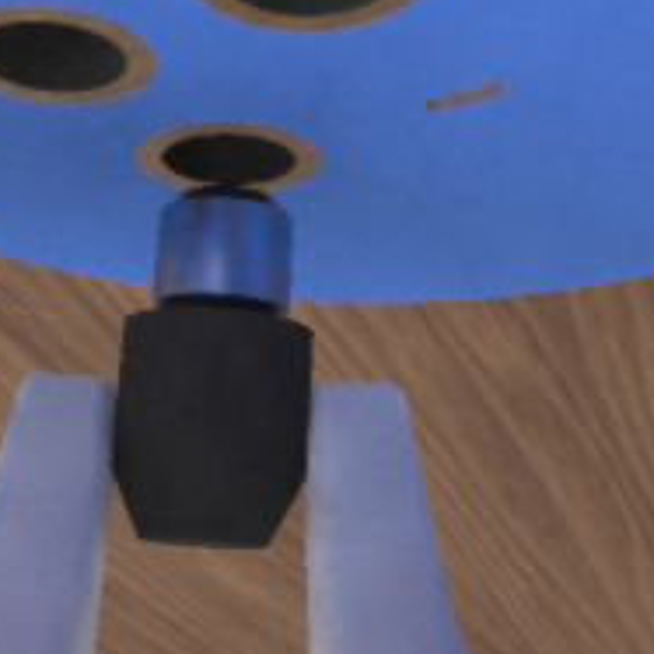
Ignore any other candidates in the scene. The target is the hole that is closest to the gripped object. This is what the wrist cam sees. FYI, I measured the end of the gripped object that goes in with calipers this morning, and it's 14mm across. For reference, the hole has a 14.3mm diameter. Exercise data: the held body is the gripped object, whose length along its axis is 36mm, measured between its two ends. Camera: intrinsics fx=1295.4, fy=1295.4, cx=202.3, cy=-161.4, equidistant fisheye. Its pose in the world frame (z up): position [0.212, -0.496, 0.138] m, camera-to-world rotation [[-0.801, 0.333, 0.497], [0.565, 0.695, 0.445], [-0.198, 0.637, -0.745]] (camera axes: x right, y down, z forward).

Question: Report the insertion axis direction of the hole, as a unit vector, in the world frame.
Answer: [0.00, -0.27, -0.96]
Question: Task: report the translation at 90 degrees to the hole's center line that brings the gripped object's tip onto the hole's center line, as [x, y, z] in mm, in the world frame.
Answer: [0.0, -0.2, 0.0]
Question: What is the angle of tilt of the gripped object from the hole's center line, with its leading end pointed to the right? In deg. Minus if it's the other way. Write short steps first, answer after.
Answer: Leading end at [228, 200]
30 mm back along its center line: [207, 485]
If it were straight, that would be at [218, 484]
The difference has a component of 11.0 px to the left
At about 10.45 px/mm, that's 11.0 / 10.45 = 1.1 mm
Its tail end leans asin(1.1 / 30) = 2° that way, so its leading end points to the right
Answer: 2
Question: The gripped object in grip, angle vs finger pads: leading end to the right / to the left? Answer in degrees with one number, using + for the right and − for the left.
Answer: 2
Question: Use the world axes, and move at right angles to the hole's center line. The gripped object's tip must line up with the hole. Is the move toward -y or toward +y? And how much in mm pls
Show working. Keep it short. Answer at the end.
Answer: Move to the right ≈ -0.1 mm, along [-0.81, 0.57, -0.16]
Move away from the viewer ≈ -0.2 mm, along [0.59, 0.78, -0.22]
y: -0.1 × 0.57 + -0.2 × 0.78 = -0.2 mm
Answer: -y, 0.2 mm
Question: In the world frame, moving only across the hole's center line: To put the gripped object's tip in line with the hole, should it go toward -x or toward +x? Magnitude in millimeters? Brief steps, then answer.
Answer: Move to the right ≈ -0.1 mm, along [-0.81, 0.57, -0.16]
Move away from the viewer ≈ -0.2 mm, along [0.59, 0.78, -0.22]
x: -0.1 × -0.81 + -0.2 × 0.59 = 0.0 mm
Answer: 0.0 mm
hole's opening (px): [228, 160]
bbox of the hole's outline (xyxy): [160, 133, 296, 184]
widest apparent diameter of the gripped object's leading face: 94 px
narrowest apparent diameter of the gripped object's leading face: 30 px
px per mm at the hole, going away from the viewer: 3.6
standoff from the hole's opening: 4.5 mm
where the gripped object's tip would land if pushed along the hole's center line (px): [229, 160]
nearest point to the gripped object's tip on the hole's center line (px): [227, 200]
